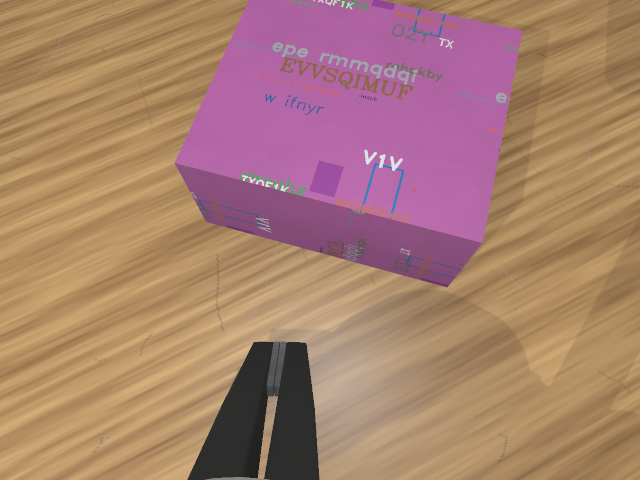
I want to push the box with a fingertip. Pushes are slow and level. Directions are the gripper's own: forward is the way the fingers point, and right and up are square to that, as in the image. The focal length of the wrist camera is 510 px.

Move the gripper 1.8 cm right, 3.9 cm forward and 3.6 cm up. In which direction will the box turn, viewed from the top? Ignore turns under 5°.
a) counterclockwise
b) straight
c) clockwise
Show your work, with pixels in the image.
The push goes from (280, 346) to (332, 208).
In the image, it goes mostly up.
The center of mass is at (354, 132). Projected to the push's height, it's at (352, 154).
The push's line passes through the center of mass.
Pushing up, through the center of mass, slides it with almost no turn.
Answer: b

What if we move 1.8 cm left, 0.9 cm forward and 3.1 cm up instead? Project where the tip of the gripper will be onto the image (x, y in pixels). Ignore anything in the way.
(226, 255)
